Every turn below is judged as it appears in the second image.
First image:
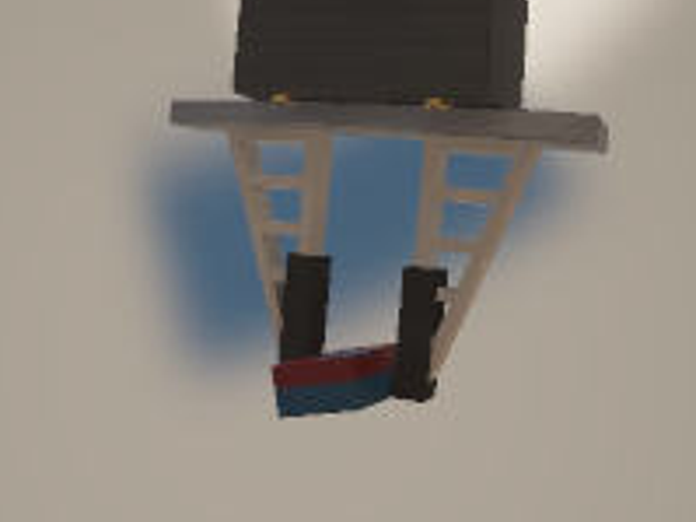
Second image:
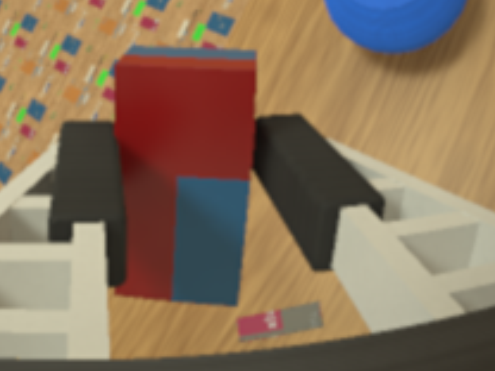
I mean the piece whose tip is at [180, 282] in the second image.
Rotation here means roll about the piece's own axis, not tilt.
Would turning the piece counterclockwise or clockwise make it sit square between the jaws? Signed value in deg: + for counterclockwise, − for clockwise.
+15
